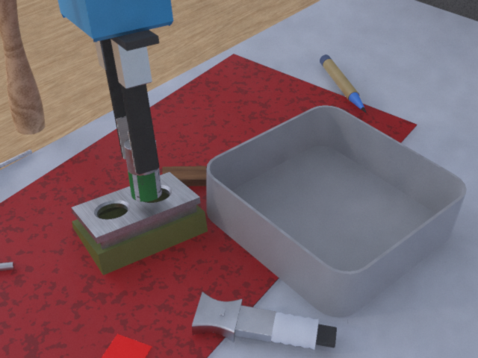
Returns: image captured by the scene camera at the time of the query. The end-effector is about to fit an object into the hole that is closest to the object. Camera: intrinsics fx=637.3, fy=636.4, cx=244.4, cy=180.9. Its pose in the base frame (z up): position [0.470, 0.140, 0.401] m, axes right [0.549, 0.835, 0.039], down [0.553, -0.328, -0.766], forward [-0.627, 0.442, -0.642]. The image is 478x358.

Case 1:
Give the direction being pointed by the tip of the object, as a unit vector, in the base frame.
[0.16, -0.02, -0.99]
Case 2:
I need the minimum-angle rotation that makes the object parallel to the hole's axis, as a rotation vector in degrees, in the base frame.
[1, -2, 0]
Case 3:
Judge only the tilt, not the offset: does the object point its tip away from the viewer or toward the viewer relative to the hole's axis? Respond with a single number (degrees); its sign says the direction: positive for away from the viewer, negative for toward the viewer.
+2
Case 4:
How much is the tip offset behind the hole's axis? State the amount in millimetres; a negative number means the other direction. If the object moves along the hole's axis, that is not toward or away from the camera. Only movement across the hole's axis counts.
-12.2
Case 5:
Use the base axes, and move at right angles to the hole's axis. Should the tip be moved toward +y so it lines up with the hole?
Yes
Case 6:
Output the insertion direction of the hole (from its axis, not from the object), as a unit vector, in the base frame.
[0.20, 0.00, -0.98]
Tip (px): (146, 193)
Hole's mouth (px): (154, 193)
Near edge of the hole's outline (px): (155, 201)
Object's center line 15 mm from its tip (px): (144, 178)
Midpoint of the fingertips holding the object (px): (140, 162)
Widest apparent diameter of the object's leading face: 31 px
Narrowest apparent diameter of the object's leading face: 16 px
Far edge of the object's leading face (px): (145, 186)
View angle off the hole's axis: 60°
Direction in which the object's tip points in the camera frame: [0.03, 0.85, 0.53]
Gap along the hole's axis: 8.2 mm
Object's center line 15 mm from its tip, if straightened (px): (144, 178)
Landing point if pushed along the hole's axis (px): (148, 201)
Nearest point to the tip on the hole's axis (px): (153, 185)
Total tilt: 3°
